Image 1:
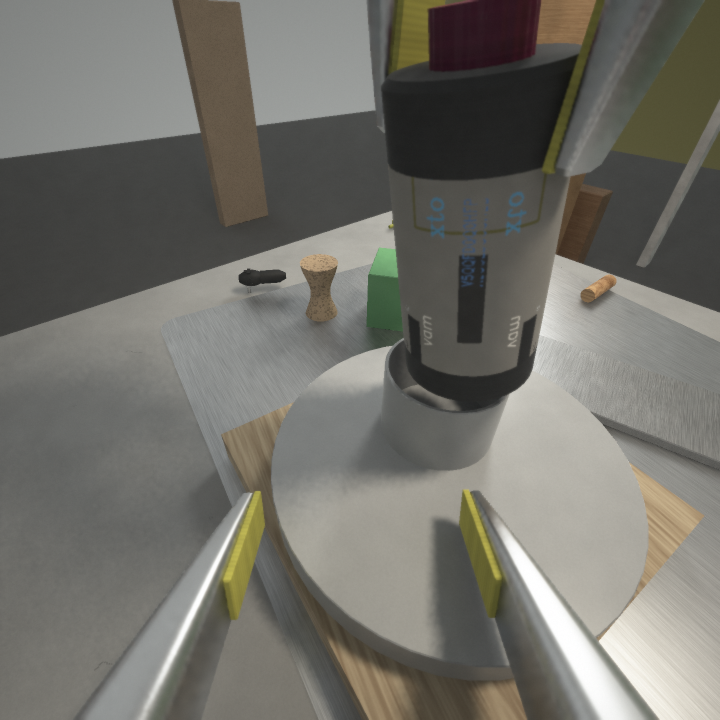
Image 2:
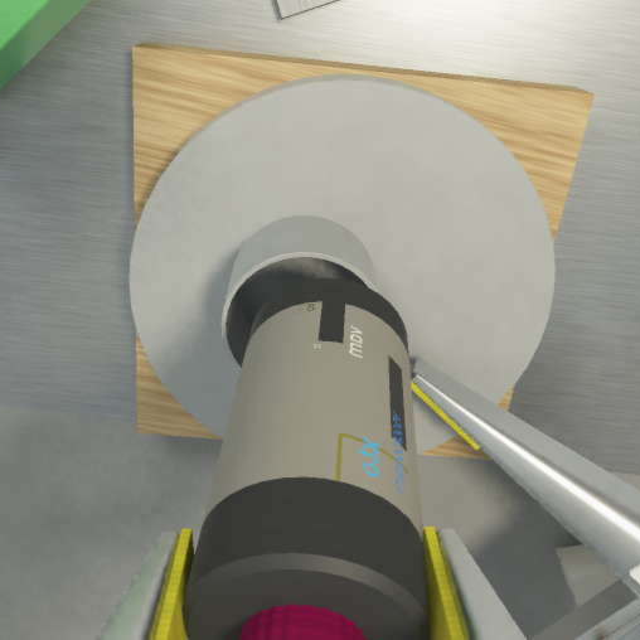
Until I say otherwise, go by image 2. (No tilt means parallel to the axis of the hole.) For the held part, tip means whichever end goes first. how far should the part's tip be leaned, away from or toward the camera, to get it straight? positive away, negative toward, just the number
+8°
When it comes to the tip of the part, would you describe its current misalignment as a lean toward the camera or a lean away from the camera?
Toward
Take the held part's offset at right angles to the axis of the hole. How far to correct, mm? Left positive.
8.3 mm
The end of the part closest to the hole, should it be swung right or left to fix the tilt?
It should be swung left.
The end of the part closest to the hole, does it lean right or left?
It leans right.
